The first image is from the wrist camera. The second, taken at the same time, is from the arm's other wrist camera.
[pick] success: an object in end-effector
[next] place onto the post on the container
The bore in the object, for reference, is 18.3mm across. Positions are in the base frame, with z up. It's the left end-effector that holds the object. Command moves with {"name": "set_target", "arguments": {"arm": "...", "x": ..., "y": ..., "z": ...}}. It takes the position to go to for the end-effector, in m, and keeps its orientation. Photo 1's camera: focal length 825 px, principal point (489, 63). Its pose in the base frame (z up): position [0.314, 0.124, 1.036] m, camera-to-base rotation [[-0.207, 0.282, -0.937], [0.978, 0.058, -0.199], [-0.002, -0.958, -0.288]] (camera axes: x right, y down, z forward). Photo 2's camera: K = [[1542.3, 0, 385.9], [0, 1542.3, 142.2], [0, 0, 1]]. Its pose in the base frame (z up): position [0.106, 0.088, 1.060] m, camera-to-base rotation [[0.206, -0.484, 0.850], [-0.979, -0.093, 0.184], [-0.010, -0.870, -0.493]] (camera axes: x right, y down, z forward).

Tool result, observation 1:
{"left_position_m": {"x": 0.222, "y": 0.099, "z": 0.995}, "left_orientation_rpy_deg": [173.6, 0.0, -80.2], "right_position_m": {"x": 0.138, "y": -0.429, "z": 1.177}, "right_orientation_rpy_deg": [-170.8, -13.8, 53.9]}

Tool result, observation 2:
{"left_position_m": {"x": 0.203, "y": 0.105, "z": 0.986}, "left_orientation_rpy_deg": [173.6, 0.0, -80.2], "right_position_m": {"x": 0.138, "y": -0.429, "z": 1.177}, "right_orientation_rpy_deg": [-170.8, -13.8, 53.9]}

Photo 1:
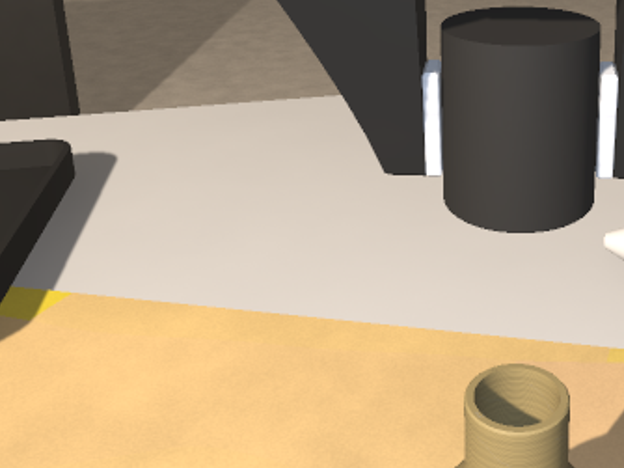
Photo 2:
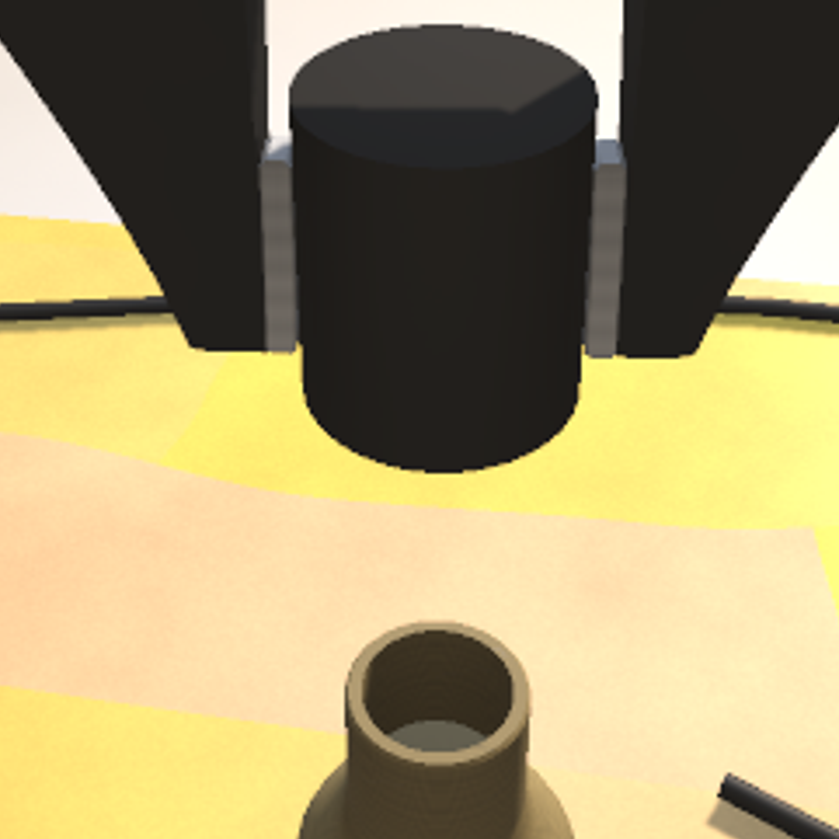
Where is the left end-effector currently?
{"x": 0.203, "y": 0.105, "z": 0.986}
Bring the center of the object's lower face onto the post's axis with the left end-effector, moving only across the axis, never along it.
{"name": "set_target", "arguments": {"arm": "left", "x": 0.203, "y": 0.105, "z": 0.986}}
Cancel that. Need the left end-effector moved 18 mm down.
{"name": "set_target", "arguments": {"arm": "left", "x": 0.203, "y": 0.105, "z": 0.968}}
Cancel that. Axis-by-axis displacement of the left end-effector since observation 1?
{"x": -0.019, "y": 0.006, "z": -0.009}
